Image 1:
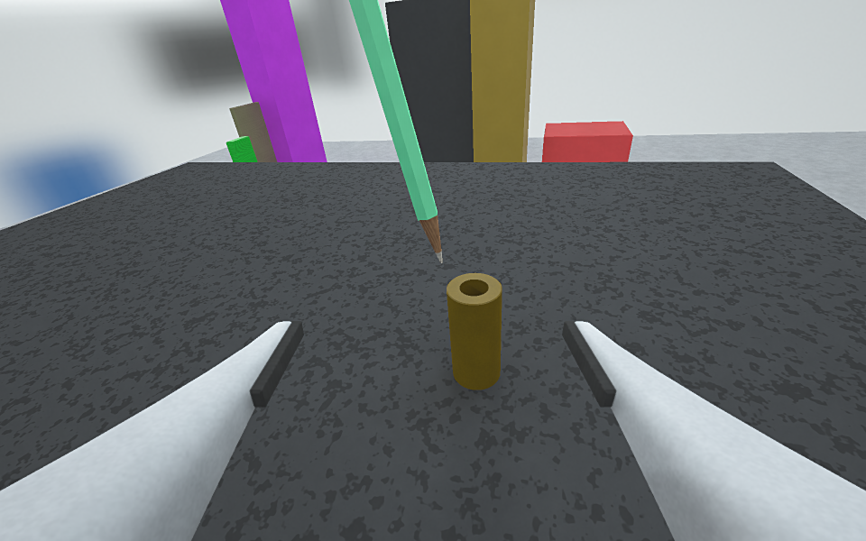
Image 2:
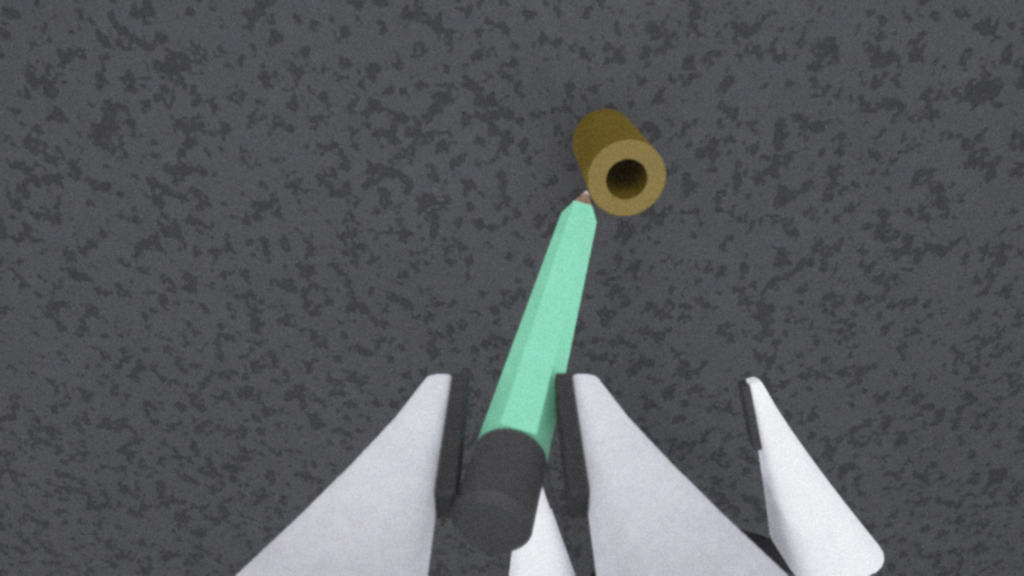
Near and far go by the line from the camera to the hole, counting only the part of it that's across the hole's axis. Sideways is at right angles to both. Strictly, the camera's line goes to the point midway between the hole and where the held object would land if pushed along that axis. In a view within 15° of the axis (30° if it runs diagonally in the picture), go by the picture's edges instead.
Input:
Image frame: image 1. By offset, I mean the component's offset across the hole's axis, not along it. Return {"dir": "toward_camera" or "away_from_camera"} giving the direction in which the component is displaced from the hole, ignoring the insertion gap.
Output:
{"dir": "away_from_camera"}
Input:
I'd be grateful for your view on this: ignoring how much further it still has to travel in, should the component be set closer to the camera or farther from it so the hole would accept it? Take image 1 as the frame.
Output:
closer
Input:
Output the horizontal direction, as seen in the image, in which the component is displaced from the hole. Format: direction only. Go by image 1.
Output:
left
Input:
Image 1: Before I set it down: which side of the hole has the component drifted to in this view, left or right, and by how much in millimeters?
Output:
Left, 13.4 millimeters
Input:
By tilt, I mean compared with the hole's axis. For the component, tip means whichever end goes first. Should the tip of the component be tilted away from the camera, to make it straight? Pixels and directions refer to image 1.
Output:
Yes
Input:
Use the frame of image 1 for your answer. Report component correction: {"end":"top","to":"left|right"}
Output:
{"end":"top","to":"right"}
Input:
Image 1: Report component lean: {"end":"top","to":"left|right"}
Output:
{"end":"top","to":"left"}
